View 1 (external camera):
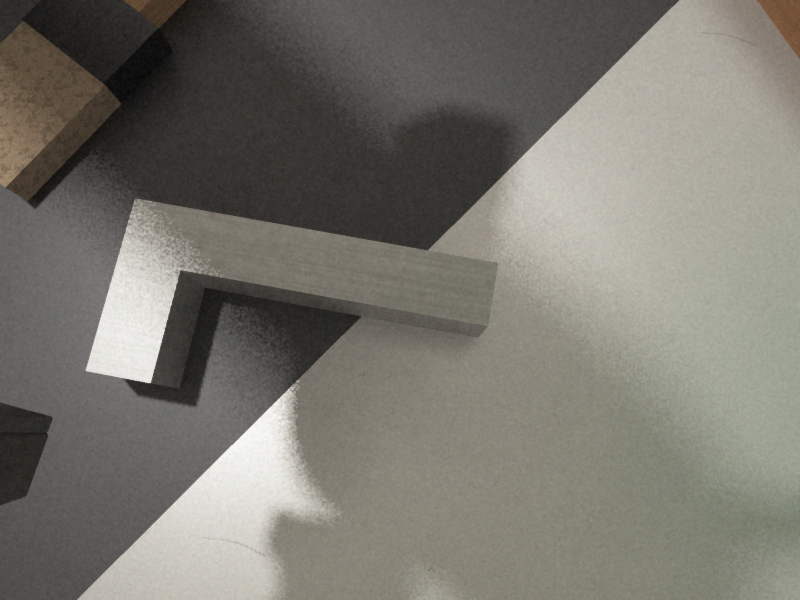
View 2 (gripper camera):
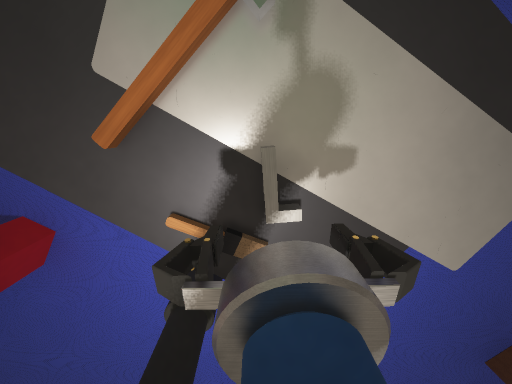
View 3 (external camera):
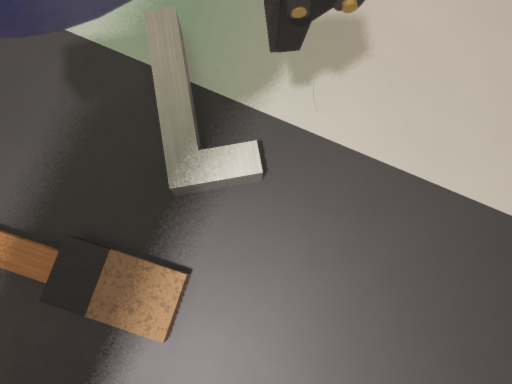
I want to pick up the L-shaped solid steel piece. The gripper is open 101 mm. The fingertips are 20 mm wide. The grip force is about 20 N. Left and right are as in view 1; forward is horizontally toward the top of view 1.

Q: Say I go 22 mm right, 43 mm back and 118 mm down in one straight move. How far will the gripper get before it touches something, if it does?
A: About 121 mm
